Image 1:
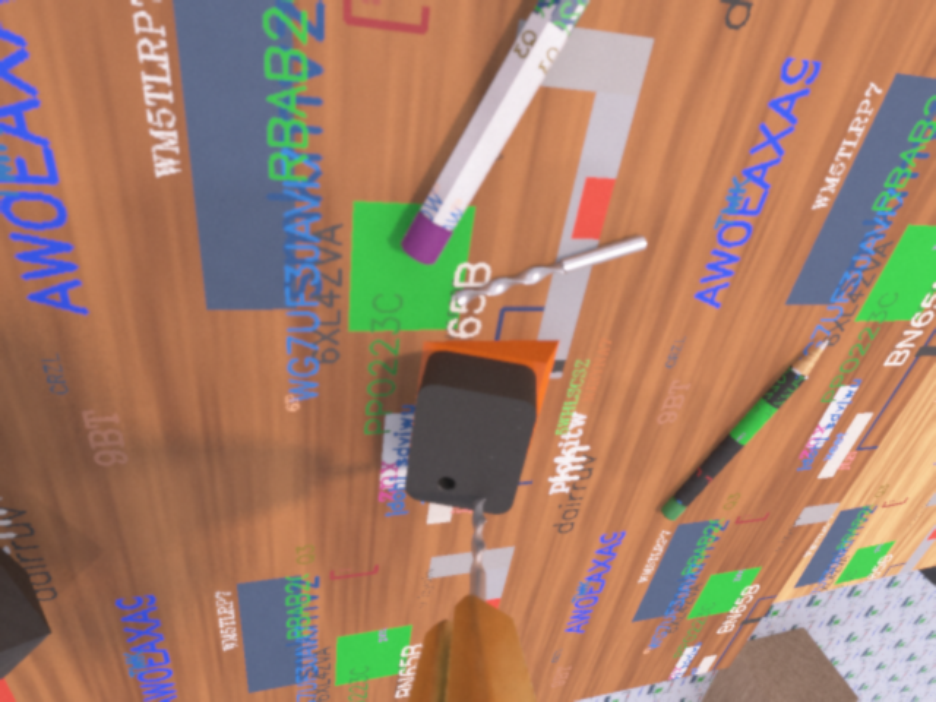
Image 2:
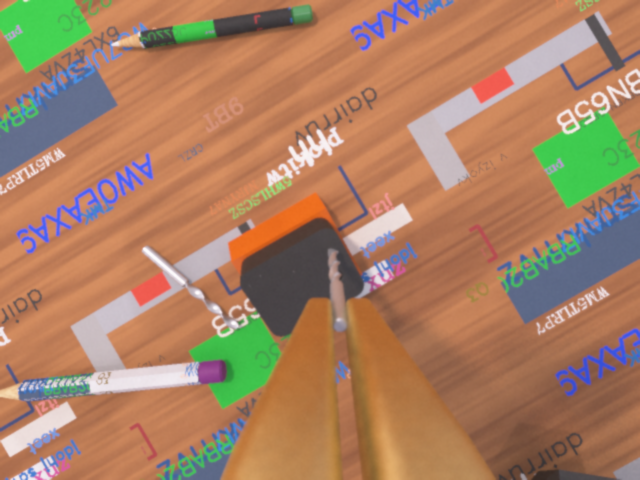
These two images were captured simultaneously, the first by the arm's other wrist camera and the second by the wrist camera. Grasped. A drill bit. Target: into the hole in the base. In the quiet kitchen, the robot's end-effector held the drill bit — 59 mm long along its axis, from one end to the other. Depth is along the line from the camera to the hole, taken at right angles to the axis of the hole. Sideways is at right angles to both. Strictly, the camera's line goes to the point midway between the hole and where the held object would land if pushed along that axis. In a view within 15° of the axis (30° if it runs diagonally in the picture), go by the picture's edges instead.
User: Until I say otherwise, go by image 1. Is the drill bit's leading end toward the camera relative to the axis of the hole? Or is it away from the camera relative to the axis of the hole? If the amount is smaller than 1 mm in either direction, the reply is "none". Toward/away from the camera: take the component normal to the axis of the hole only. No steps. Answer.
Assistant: Away
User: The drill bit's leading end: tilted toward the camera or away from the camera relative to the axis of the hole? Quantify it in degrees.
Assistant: Away, 8 degrees
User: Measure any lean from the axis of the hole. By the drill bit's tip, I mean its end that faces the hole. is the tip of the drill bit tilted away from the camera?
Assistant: yes
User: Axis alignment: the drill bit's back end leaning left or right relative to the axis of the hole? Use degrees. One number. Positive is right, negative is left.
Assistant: 3
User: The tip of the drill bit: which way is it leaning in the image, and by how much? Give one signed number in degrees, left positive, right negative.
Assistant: 3°
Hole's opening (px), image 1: (446, 484)
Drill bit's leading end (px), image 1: (479, 501)
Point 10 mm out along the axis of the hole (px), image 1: (442, 507)
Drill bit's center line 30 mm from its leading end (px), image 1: (478, 570)
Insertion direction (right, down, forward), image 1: [0.09, -0.53, 0.84]
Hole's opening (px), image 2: (336, 277)
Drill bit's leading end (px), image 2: (333, 251)
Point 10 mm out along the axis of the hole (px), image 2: (340, 286)
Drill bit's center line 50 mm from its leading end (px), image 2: (338, 310)
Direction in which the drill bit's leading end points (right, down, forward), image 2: [0.00, -0.35, 0.94]
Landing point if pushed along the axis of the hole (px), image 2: (332, 251)
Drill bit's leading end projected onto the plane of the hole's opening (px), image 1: (479, 500)
